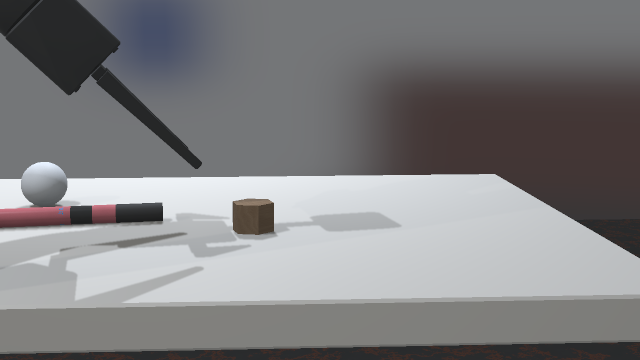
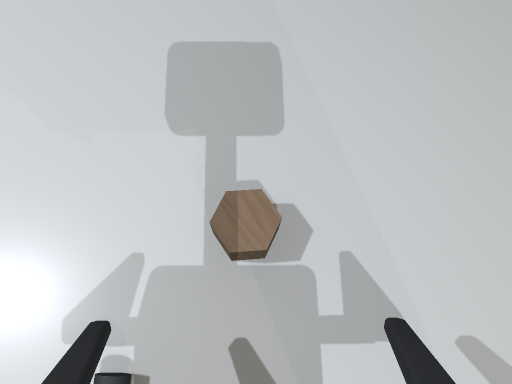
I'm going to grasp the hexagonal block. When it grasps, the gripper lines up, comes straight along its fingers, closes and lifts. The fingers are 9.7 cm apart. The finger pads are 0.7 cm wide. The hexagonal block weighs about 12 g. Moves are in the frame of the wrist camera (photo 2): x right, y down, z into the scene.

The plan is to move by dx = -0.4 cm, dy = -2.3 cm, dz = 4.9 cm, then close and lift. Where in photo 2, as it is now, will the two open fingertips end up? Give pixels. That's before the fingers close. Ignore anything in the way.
(139, 243) and (343, 242)

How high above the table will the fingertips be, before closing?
2.4 cm

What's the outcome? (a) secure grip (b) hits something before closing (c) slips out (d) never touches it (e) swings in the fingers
c
